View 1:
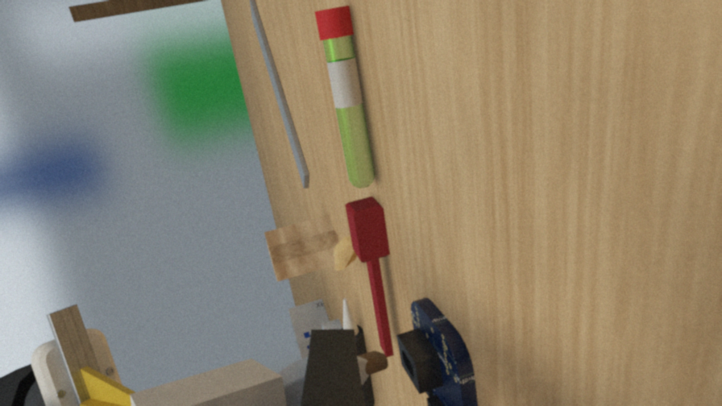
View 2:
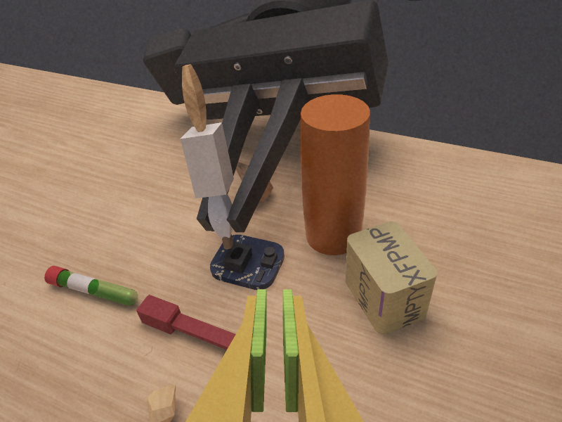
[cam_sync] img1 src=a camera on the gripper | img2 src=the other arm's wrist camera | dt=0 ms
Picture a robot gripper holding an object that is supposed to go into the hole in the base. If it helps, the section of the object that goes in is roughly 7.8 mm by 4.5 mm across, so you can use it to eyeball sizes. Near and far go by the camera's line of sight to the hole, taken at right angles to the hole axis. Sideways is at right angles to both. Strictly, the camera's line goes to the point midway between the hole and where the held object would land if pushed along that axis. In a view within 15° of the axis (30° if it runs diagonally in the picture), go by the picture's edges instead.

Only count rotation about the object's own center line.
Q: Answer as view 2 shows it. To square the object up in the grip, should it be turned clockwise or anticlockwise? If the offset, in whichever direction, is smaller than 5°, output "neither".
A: Clockwise
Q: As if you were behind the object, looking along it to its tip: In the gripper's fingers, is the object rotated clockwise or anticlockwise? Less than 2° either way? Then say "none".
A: Anticlockwise
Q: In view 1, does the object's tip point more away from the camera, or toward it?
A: Away
